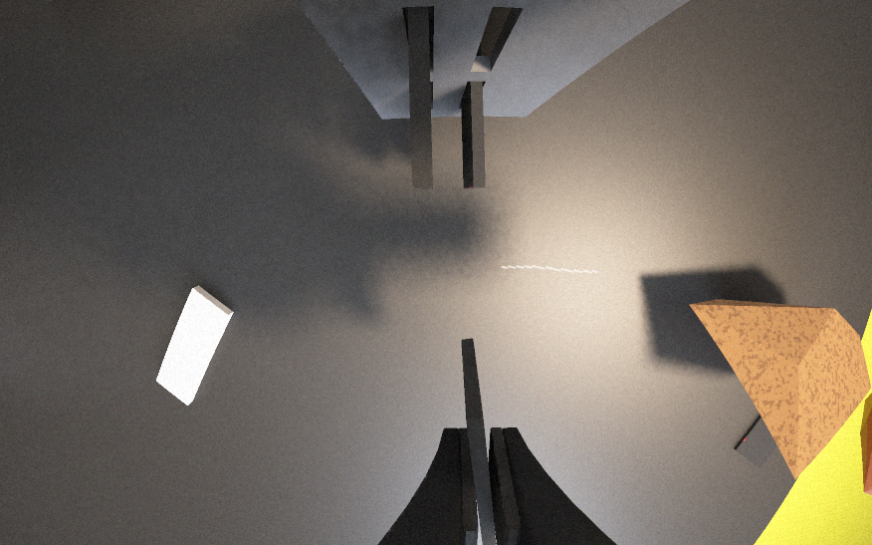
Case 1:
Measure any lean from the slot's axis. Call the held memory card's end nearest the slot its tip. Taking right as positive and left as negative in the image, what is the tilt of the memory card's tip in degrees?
-5°
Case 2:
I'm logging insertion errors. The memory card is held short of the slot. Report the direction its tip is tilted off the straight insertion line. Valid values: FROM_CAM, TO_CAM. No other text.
TO_CAM
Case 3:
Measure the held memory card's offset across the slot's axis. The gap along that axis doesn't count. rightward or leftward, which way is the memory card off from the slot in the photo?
leftward
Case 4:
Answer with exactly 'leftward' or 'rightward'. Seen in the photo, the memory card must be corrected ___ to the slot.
rightward
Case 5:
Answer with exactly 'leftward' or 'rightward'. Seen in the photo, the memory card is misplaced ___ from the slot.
leftward
